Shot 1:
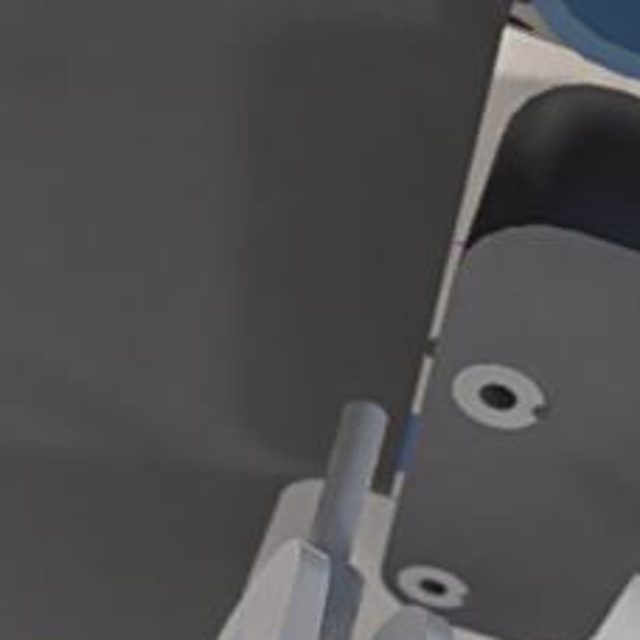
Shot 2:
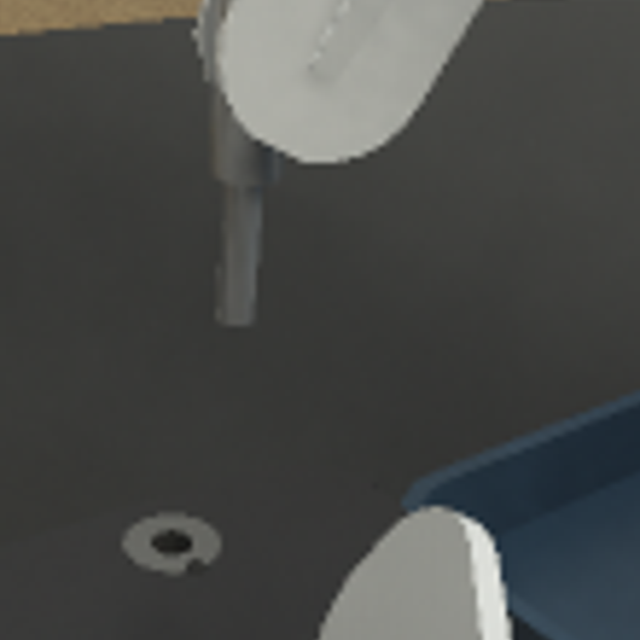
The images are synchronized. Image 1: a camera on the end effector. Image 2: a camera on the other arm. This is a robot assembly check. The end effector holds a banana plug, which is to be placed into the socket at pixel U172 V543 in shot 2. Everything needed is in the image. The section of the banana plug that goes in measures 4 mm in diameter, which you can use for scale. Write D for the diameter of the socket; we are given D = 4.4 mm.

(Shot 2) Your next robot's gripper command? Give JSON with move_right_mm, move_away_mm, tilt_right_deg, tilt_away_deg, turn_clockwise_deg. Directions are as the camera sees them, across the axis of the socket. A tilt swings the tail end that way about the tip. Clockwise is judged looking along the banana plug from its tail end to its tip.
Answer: {"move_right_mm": -5.9, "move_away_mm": -17.0, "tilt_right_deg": -1, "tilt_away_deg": 3, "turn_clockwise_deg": 0}
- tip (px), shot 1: (367, 410)
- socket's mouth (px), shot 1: (498, 396)
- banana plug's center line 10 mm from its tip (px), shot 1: (342, 498)
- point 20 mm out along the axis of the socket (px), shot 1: (453, 546)
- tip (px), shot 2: (234, 322)
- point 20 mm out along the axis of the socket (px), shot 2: (174, 374)
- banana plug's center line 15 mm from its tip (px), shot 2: (243, 196)
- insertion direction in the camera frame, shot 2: [-0.06, 0.84, 0.53]
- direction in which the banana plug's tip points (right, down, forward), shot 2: [-0.09, 0.81, 0.58]
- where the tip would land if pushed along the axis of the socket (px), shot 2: (228, 457)
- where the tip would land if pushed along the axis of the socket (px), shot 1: (415, 275)
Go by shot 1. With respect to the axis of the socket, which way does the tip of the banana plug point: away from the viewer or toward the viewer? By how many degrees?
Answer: 0 degrees
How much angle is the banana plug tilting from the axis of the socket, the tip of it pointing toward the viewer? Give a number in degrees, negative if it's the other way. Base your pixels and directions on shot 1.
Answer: 0
